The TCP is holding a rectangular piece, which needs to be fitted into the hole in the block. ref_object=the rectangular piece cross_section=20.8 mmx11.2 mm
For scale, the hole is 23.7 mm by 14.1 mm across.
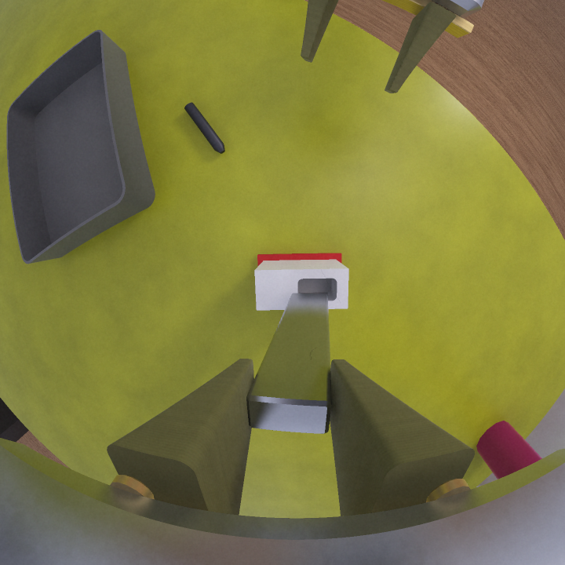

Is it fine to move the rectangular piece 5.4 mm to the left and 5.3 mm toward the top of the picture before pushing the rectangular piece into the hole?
No. That move goes the wrong way. Swing the rectangular piece's back end 6° to the right, pivoting on its tip. Move the rectangular piece 5.4 mm to the right and 5.3 mm toward the top of the picture. Then guide it straight in.
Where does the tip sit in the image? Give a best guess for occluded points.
(309, 302)
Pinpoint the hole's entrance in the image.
(317, 289)
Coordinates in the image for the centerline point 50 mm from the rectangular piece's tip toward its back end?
(302, 338)
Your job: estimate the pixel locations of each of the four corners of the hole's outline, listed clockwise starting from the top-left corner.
(297, 278), (337, 278), (336, 300), (298, 301)
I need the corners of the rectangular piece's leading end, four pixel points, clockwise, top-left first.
(293, 294), (325, 295), (325, 310), (293, 309)
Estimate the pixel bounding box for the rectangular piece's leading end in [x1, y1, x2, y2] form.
[293, 294, 325, 310]
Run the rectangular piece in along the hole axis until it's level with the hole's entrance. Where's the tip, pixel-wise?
(308, 298)
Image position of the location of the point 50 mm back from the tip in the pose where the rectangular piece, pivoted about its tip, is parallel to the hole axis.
(316, 335)
